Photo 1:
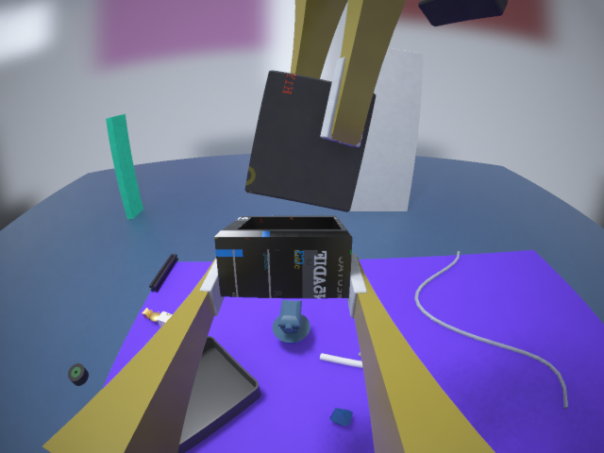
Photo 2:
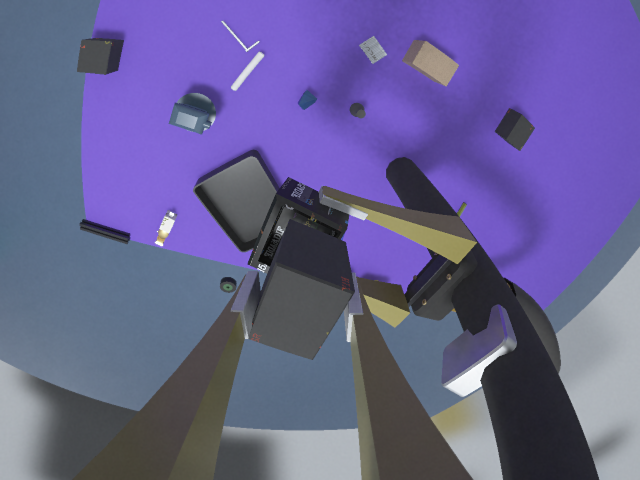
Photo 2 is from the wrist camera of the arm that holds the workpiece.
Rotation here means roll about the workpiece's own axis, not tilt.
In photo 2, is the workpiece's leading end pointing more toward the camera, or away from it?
away

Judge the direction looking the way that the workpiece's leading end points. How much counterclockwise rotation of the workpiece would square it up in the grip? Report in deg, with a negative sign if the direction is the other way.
23

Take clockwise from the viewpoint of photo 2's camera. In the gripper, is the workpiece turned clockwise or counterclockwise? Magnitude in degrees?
clockwise, 23°

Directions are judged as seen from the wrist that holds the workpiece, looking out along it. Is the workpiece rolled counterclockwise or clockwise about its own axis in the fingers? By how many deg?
clockwise, 23°

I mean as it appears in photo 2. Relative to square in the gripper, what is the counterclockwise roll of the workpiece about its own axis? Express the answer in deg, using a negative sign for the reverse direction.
-23
